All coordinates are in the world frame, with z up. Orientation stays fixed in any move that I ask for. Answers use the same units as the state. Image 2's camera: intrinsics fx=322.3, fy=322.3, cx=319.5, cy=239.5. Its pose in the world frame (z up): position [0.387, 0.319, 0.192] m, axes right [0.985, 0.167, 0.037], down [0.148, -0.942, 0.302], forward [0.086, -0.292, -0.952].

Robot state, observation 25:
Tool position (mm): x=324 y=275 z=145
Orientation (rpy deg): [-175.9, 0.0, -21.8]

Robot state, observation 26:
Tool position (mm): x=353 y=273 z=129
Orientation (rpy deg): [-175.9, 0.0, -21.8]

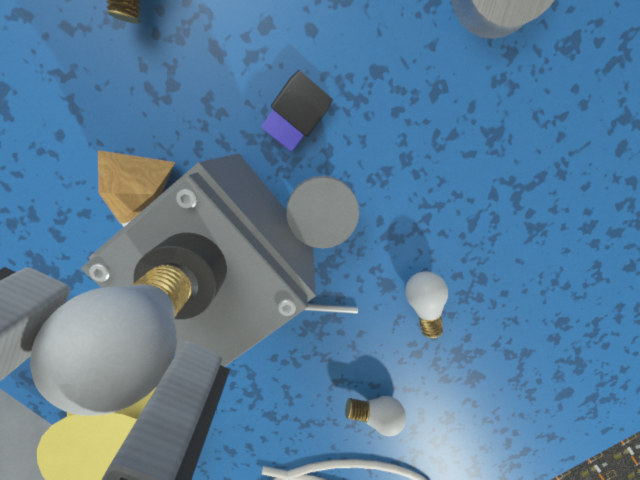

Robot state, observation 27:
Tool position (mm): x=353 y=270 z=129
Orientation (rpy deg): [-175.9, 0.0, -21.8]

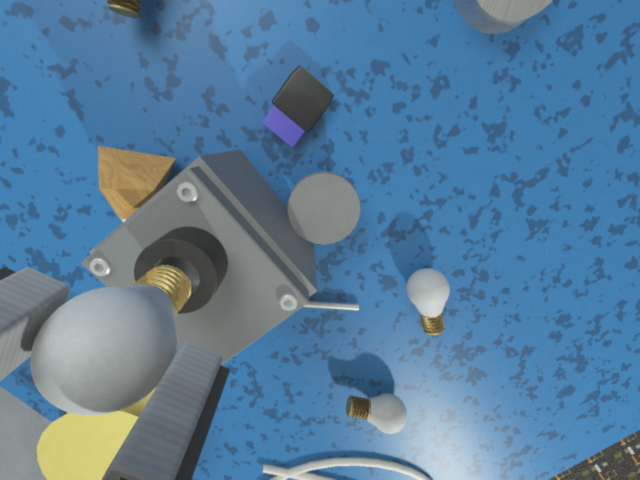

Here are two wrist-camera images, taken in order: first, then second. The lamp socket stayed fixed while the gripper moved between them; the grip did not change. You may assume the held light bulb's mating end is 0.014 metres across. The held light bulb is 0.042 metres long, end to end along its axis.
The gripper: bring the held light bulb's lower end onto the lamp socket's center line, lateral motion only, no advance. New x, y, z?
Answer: x=353 y=270 z=129
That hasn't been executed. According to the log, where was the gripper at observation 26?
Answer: x=353 y=273 z=129
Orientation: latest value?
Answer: [-175.9, 0.0, -21.8]
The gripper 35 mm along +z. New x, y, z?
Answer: x=353 y=270 z=164
